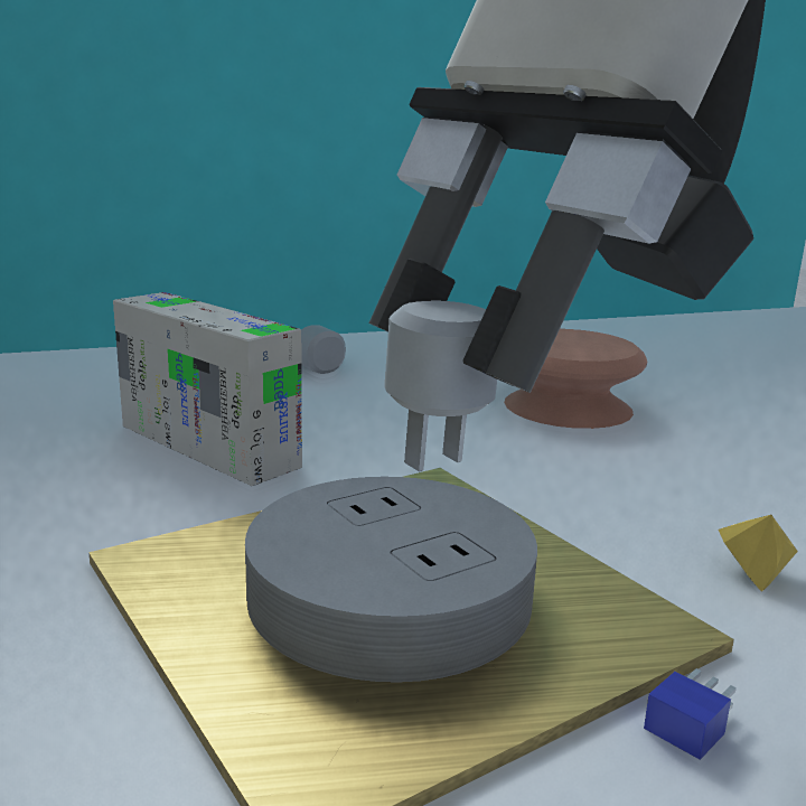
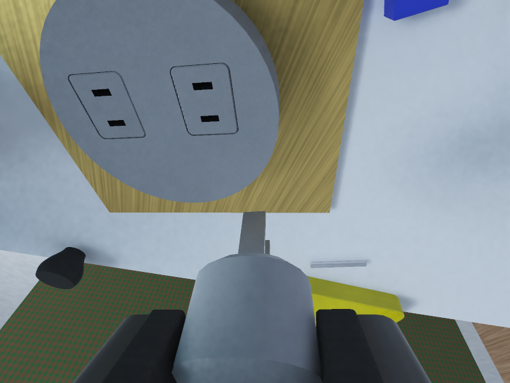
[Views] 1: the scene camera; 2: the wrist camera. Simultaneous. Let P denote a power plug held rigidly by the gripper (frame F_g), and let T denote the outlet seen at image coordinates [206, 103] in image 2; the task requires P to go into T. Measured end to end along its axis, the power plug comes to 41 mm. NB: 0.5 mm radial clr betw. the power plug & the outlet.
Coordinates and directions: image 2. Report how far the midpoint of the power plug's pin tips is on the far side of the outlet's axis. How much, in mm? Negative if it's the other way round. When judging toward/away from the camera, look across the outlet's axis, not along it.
11.8

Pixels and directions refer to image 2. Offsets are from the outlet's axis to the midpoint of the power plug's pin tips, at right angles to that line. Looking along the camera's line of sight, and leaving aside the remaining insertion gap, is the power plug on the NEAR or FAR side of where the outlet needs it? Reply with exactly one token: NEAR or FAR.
FAR

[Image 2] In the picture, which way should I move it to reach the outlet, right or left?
left

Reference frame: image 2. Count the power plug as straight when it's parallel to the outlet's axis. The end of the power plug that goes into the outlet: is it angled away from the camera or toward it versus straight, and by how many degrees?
Away from the camera, 2°

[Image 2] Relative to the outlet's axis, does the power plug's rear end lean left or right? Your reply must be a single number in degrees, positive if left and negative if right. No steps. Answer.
-1

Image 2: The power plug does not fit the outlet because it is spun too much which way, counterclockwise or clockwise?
counterclockwise

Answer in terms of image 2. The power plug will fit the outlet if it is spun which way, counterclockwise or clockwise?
clockwise

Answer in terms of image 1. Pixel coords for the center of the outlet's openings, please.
(443, 555)

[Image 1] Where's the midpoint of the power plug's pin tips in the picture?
(433, 463)

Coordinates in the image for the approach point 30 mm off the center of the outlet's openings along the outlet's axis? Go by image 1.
(448, 465)

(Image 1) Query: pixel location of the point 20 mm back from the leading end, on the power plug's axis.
(440, 390)

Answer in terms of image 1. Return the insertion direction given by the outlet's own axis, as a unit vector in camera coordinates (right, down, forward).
[-0.03, 0.95, 0.32]

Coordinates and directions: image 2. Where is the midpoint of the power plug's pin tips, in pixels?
(257, 227)

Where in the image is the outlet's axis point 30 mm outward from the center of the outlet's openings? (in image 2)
(182, 143)

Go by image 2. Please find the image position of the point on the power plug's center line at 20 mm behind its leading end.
(253, 290)

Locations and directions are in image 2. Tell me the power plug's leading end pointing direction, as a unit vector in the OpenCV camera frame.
[0.06, -0.64, 0.77]

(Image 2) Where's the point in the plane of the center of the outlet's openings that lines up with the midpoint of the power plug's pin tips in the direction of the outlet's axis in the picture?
(265, 149)

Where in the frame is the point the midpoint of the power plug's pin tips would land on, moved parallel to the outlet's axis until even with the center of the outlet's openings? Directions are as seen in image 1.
(426, 607)

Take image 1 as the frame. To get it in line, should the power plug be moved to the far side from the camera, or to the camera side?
To the far side from the camera, 30.1 mm.

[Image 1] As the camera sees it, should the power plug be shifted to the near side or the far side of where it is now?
the far side

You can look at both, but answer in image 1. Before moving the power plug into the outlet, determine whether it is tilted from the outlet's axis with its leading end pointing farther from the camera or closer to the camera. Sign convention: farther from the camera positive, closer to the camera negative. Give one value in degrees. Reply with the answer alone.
0
